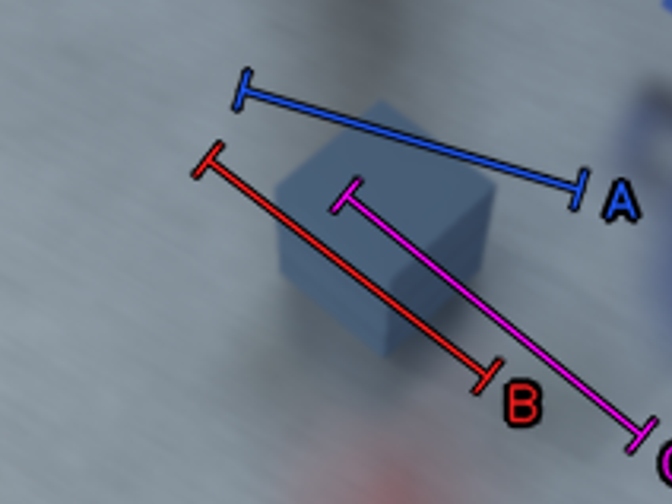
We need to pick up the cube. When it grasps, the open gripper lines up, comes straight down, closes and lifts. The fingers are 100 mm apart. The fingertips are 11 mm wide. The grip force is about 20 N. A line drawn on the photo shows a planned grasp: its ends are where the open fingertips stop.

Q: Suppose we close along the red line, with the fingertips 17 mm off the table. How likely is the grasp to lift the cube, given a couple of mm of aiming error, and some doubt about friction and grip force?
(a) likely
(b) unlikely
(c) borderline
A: a
